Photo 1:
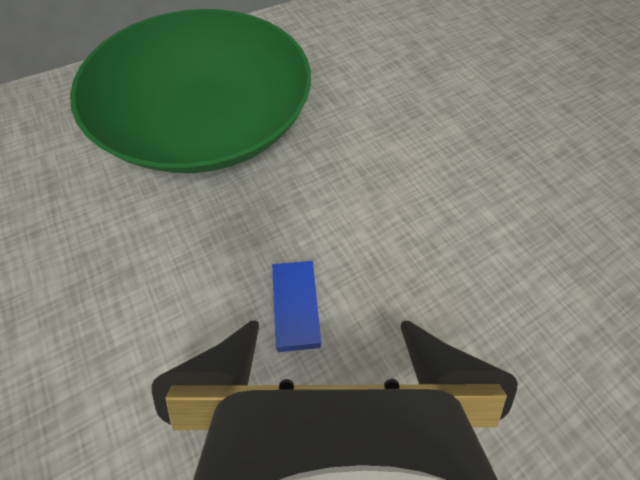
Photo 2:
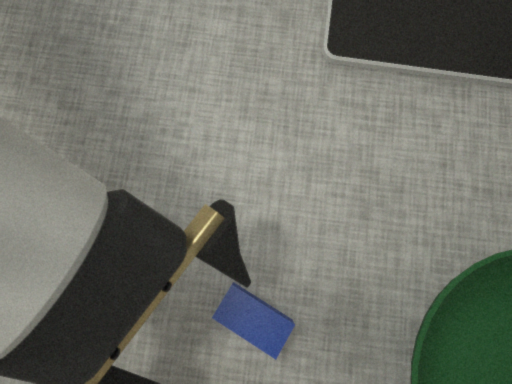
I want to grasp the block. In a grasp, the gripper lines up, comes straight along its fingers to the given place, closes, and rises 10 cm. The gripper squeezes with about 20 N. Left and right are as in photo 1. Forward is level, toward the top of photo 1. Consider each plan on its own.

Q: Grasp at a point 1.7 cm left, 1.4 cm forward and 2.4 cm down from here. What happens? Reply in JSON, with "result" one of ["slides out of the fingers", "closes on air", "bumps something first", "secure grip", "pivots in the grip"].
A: {"result": "secure grip"}

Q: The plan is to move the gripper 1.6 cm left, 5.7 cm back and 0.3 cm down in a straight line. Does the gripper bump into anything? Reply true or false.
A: false

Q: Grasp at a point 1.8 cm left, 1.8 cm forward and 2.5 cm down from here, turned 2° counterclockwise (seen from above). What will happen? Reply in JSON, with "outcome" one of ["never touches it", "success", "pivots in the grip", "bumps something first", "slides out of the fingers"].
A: {"outcome": "success"}

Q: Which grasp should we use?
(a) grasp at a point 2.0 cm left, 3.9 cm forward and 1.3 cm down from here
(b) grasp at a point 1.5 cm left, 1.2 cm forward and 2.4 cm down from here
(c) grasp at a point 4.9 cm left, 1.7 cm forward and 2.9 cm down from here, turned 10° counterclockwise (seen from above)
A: (b)

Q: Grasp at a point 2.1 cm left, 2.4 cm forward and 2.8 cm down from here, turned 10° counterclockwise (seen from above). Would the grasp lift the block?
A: Yes

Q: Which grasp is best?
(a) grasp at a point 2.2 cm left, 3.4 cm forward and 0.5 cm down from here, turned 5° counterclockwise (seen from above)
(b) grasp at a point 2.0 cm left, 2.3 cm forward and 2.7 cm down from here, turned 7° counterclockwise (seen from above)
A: (b)

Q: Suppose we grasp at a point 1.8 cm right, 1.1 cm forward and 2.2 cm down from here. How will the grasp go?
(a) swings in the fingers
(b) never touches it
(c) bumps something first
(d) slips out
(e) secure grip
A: c

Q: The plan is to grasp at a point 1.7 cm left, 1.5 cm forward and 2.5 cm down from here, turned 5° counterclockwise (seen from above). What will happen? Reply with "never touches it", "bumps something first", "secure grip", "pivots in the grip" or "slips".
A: secure grip
